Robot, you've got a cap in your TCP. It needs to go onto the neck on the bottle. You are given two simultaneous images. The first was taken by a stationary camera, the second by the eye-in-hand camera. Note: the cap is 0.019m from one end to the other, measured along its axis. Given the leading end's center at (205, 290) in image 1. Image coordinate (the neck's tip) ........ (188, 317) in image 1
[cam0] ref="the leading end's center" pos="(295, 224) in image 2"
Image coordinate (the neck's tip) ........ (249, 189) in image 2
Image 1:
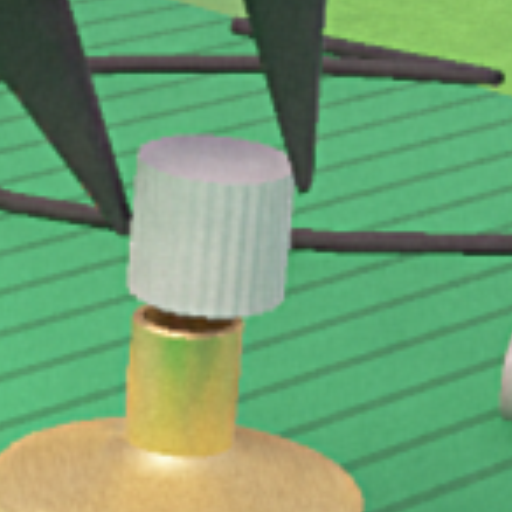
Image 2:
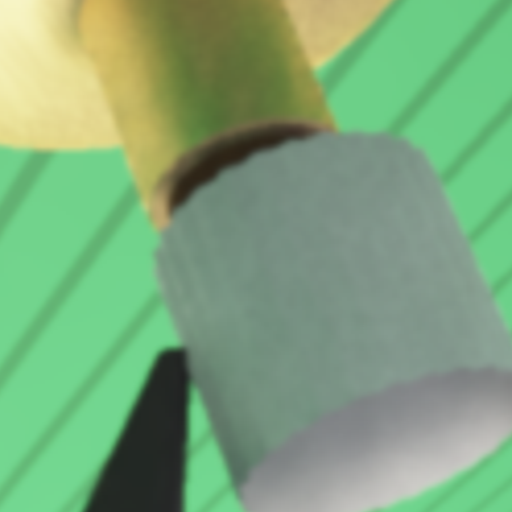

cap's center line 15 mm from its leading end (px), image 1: (214, 188)
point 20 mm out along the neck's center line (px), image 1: (198, 181)
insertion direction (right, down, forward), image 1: [-0.08, 0.92, 0.38]
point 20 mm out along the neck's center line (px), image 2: (339, 417)
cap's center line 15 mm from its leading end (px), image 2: (367, 397)
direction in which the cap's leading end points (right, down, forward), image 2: [-0.35, -0.86, 0.36]
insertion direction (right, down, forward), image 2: [-0.34, -0.86, 0.39]
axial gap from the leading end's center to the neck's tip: 4.2 mm
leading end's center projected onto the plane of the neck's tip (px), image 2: (276, 179)
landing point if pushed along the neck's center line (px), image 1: (203, 318)
